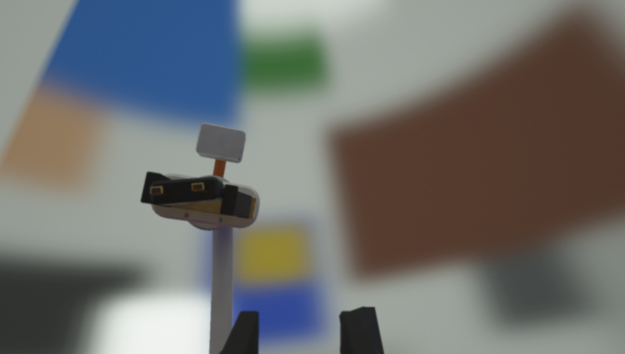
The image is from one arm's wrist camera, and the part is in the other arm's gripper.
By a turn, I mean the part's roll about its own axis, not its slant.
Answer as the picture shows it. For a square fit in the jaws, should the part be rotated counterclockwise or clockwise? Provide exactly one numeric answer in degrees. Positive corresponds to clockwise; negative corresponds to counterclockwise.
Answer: 14

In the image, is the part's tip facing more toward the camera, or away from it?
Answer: toward
